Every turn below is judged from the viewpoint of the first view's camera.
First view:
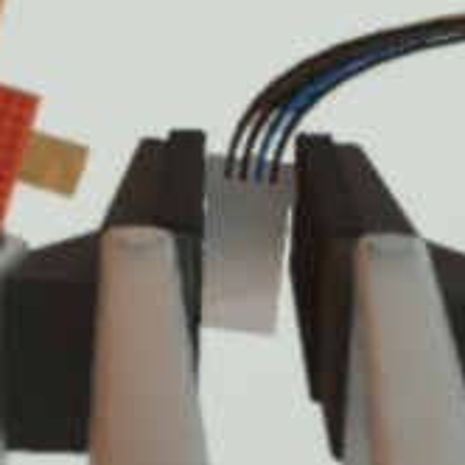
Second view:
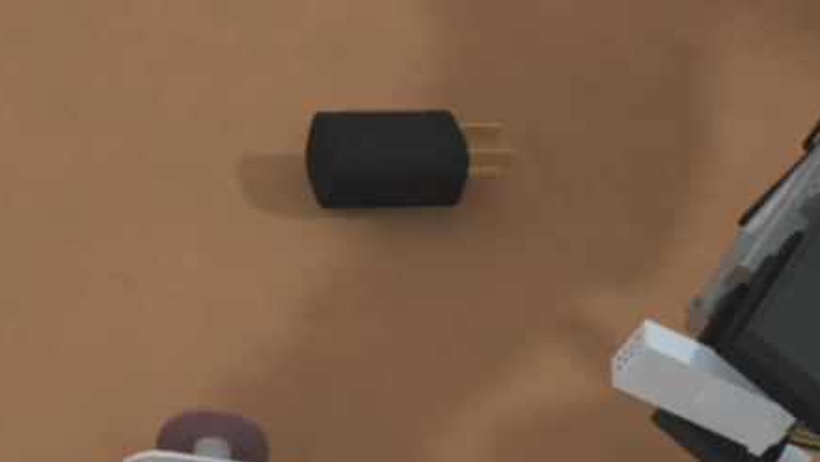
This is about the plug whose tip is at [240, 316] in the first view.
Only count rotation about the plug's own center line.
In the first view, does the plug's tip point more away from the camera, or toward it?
away
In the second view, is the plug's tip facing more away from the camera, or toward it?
toward
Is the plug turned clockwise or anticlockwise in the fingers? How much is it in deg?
7 deg clockwise
